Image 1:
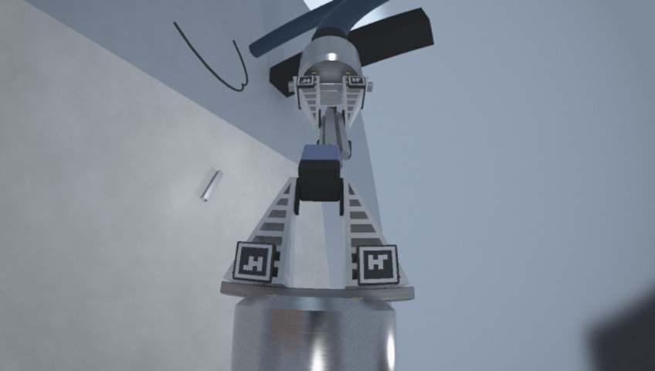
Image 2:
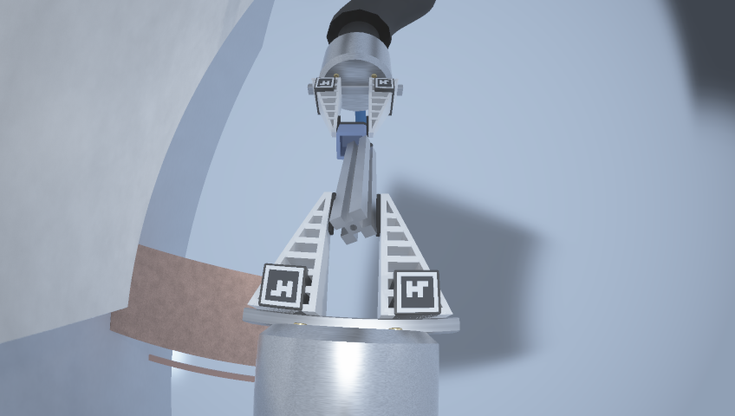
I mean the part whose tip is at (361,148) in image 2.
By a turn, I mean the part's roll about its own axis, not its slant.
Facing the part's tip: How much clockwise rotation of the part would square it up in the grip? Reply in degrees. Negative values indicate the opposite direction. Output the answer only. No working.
-28
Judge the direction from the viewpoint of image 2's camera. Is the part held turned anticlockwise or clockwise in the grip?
Anticlockwise
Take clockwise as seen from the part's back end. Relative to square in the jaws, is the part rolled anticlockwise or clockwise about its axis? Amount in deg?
Anticlockwise, 28°
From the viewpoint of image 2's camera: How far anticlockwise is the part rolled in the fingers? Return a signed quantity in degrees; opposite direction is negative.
28
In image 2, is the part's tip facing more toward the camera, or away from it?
Away
